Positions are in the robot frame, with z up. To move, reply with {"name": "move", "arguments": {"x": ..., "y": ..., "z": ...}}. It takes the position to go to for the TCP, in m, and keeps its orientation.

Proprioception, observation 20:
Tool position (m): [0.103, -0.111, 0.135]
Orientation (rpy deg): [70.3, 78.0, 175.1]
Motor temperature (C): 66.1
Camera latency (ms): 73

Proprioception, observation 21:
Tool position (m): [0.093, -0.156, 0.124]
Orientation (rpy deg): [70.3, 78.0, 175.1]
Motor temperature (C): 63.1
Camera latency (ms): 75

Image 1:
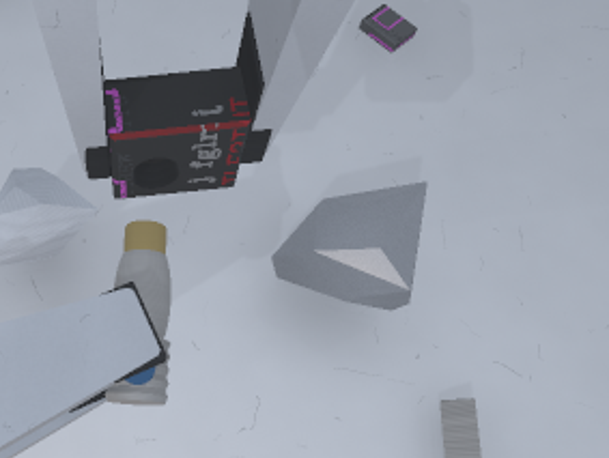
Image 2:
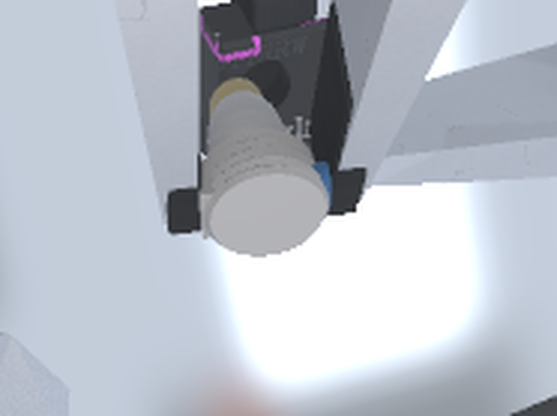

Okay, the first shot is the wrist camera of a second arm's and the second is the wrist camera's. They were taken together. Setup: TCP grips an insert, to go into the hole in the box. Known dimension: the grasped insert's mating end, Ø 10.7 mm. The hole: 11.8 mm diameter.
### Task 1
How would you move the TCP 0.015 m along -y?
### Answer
{"name": "move", "arguments": {"x": 0.093, "y": -0.171, "z": 0.124}}

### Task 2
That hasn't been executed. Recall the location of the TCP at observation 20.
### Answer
[0.103, -0.111, 0.135]
